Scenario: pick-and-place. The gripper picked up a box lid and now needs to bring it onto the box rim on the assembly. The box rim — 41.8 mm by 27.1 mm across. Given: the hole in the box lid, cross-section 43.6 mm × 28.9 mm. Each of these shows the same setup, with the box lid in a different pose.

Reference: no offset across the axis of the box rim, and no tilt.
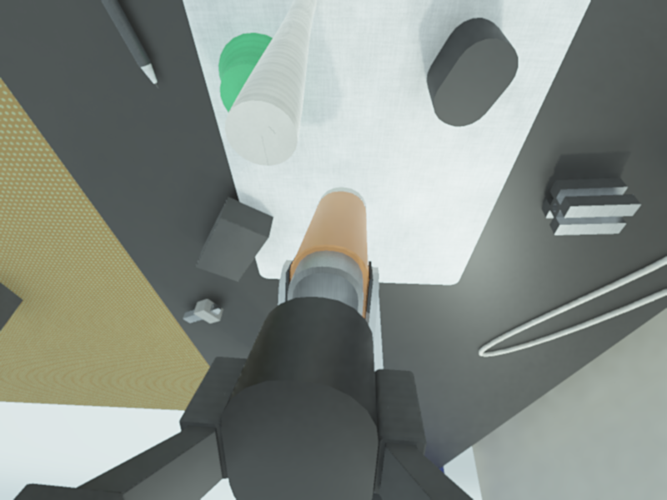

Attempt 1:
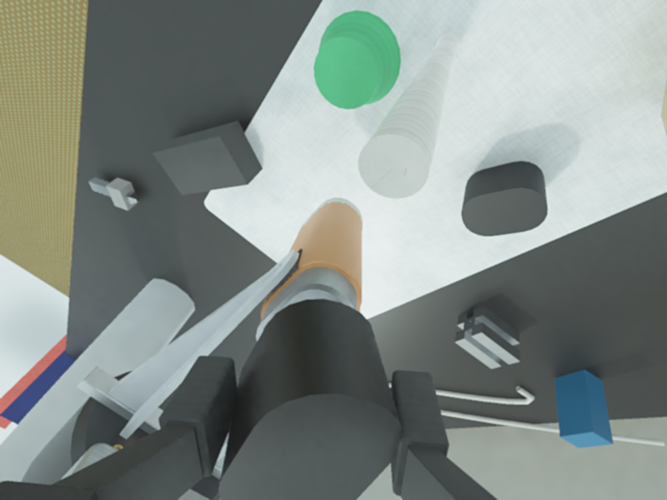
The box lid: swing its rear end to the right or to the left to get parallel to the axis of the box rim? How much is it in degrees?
Left, 11 degrees
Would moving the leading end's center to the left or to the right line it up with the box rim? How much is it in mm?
Left, 3 mm
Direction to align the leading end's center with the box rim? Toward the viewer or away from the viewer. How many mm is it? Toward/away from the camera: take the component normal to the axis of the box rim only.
Away, 7 mm
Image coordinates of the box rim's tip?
(305, 329)
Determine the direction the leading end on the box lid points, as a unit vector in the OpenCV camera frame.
[-0.09, -0.46, 0.88]
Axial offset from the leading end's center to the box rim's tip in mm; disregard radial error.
24 mm

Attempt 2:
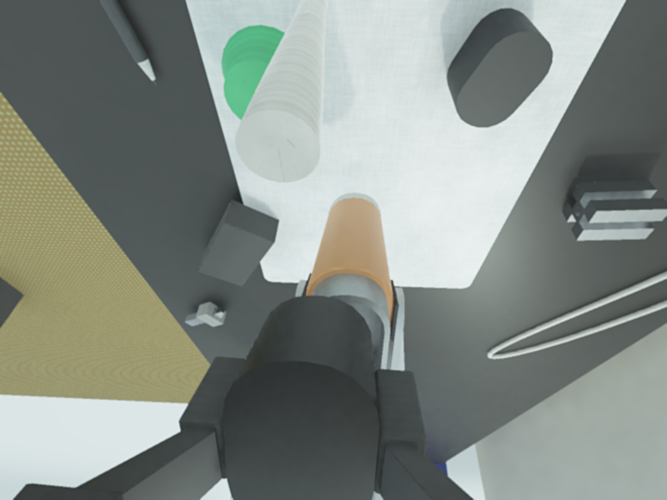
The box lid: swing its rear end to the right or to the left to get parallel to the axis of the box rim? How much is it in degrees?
0 degrees
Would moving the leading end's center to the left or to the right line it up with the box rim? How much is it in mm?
Right, 9 mm
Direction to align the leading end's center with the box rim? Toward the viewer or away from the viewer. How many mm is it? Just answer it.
0 mm
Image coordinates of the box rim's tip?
(346, 349)
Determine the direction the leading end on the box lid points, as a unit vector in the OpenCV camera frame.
[0.06, -0.29, 0.96]
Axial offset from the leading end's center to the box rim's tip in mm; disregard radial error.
10 mm

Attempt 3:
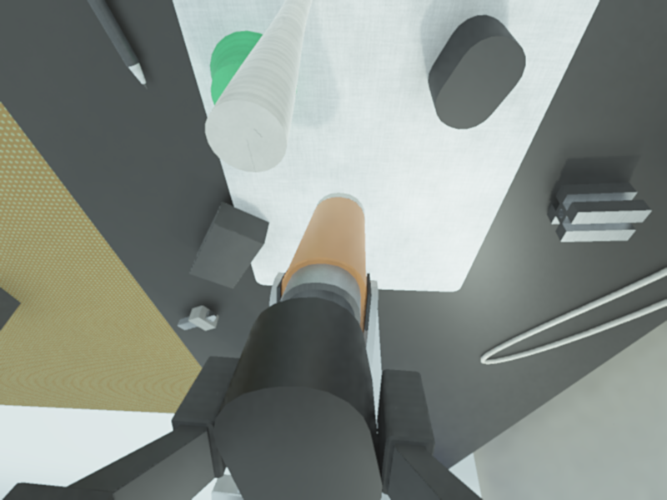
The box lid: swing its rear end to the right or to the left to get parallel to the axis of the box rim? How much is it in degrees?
Left, 3 degrees
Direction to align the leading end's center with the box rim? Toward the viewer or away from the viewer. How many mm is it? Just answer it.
0 mm
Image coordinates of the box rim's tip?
(318, 337)
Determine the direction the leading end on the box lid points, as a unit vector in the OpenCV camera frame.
[0.03, -0.42, 0.91]
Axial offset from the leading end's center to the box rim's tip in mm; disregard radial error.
13 mm

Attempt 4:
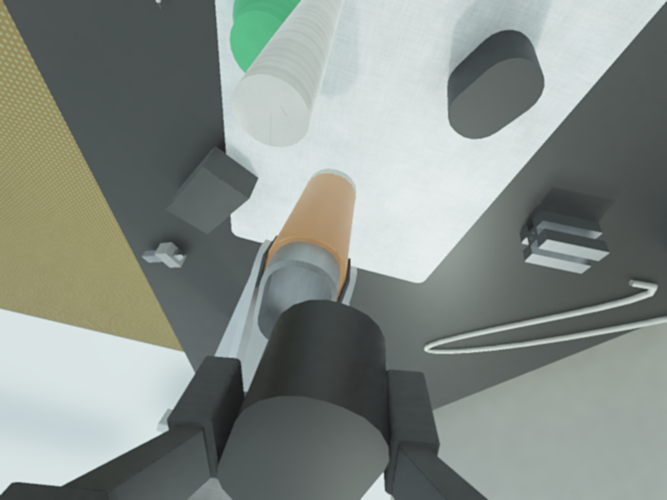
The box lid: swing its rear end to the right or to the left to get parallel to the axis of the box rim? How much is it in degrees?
Right, 1 degree
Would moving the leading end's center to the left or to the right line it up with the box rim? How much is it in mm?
Left, 12 mm
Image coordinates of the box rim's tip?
(293, 310)
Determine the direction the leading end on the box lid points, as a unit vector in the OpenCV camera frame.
[0.11, -0.46, 0.88]
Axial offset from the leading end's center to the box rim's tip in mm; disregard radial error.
22 mm

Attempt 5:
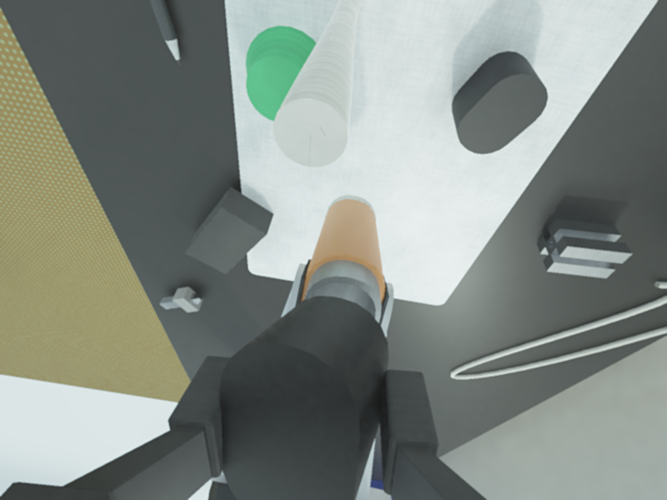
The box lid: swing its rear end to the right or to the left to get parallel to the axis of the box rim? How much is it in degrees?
Right, 16 degrees
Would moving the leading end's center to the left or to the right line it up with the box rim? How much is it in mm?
0 mm
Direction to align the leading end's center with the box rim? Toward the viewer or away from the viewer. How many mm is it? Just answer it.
Toward, 1 mm
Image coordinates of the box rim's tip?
(337, 329)
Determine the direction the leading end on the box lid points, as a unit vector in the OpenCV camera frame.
[0.33, -0.19, 0.92]
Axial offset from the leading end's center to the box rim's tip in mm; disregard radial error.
21 mm

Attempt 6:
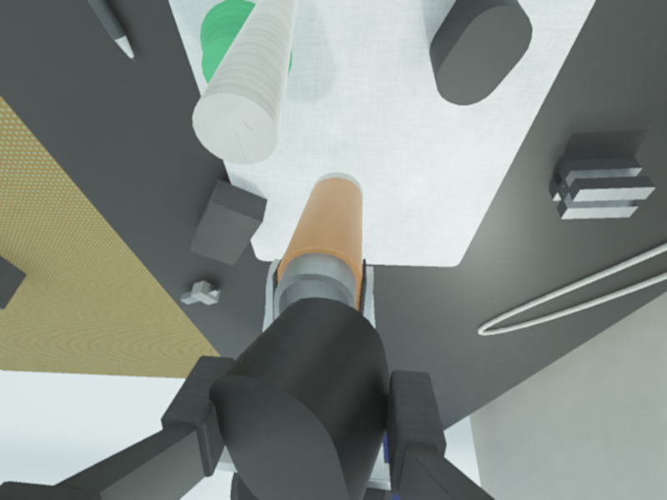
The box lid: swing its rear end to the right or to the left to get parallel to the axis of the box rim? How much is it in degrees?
Right, 20 degrees
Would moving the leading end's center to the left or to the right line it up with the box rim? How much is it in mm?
Left, 9 mm
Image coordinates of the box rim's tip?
(314, 325)
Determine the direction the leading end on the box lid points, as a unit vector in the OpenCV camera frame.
[0.42, -0.40, 0.81]
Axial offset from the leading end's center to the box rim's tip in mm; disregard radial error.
17 mm

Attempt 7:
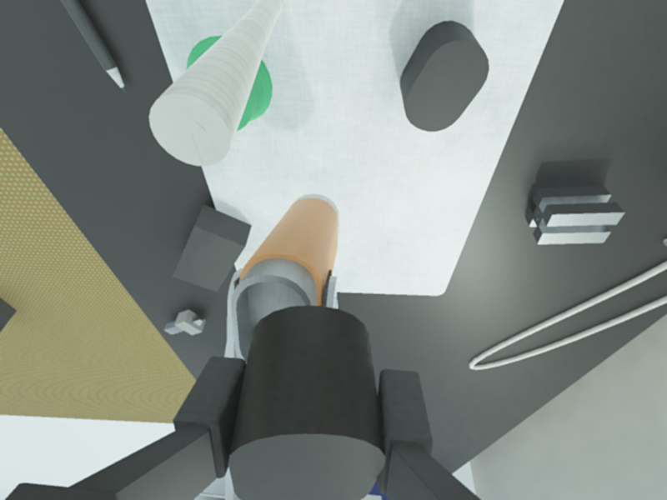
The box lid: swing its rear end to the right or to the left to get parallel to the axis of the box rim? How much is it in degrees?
Left, 11 degrees
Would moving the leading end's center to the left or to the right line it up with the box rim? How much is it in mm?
Left, 14 mm
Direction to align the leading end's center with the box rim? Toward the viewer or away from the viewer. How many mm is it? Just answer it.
Away, 5 mm
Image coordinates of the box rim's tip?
(272, 330)
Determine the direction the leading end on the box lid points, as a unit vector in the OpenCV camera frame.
[-0.03, -0.64, 0.77]
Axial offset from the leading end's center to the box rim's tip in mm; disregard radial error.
14 mm
